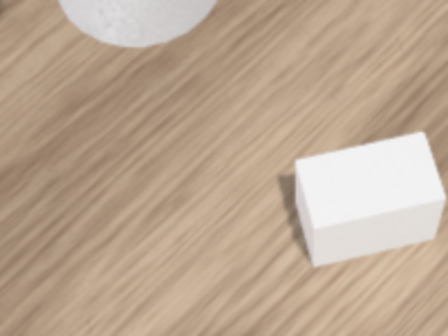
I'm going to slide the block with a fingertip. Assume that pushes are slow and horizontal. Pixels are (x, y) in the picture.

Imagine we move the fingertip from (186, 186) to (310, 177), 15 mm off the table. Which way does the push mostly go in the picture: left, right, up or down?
right

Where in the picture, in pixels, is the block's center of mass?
(367, 201)

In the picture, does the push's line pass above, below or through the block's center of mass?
Above it

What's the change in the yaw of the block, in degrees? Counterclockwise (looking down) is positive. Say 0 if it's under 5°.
-7
